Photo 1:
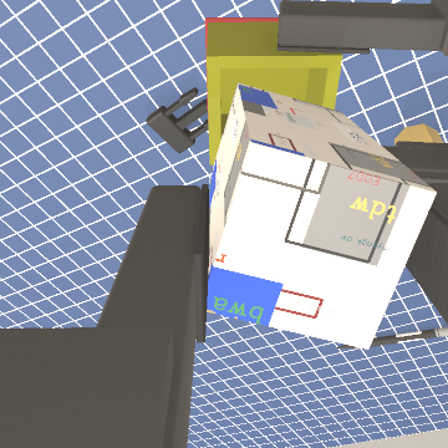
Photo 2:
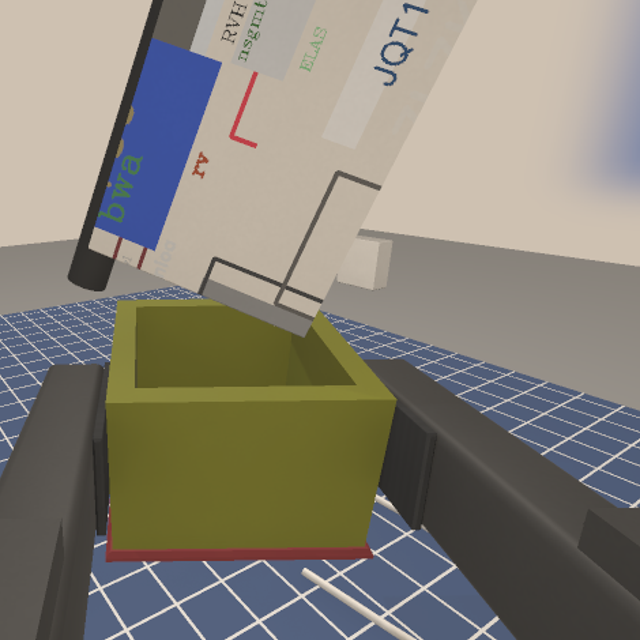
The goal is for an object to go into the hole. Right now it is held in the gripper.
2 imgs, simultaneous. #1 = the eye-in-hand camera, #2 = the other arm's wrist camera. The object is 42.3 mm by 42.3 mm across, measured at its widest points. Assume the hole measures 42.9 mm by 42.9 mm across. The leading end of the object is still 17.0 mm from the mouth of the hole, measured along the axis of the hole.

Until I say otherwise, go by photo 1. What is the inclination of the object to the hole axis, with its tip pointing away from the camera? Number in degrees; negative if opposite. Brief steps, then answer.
If it were straight, the object would be seen about 36° from end-on
It's seen about 17° from end-on
Its rear end leans 36 - 17 = 19° toward the camera, so its tip points away from the camera
=> 19

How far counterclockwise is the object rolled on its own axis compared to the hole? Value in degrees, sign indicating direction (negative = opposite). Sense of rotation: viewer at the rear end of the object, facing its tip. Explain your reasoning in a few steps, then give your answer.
Across its tip, its midline runs from [222, 133] to [323, 160]
Matched to the hole, that would run from [220, 147] to [325, 146]
So it's rolled about 16° clockwise
=> -16

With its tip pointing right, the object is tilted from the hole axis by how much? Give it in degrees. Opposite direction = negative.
-4

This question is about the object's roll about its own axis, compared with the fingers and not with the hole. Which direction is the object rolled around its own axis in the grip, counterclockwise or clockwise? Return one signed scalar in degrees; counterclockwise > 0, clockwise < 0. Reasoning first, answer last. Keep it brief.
Across its tip, its midline runs from [222, 133] to [323, 160]
Square in the fingers, that would run from [220, 147] to [325, 146]
So it's rolled about 16° clockwise
=> -16

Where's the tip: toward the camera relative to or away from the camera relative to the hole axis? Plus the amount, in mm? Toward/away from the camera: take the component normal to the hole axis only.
4.9 mm away

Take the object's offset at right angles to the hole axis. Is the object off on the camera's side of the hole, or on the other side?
the other side

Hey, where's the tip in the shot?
[273, 147]

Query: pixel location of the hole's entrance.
[271, 114]

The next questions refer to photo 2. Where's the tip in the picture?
[208, 268]

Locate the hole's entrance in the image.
[228, 339]

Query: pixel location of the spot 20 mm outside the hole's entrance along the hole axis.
[233, 255]

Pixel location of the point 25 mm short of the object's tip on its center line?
[255, 155]

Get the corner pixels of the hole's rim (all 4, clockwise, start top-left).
[136, 306], [295, 304], [356, 385], [134, 388]

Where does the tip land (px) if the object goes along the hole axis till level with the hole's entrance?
[205, 339]

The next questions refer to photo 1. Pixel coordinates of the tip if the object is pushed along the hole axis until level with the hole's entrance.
[269, 124]
